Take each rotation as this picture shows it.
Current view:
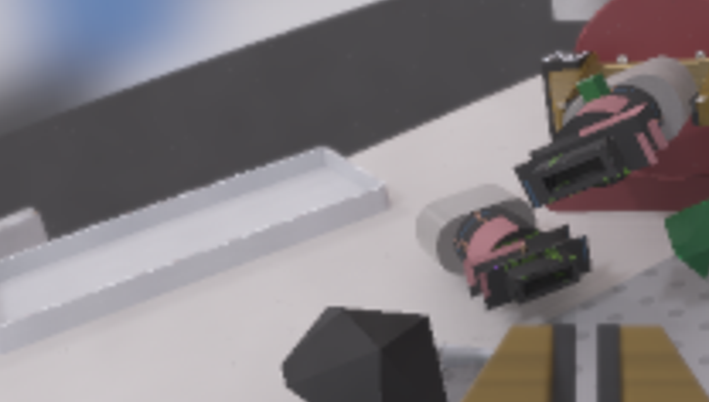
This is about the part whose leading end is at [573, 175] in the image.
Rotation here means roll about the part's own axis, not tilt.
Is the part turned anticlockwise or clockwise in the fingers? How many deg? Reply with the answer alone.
Anticlockwise, 19.7 degrees
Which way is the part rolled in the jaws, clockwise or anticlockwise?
Anticlockwise
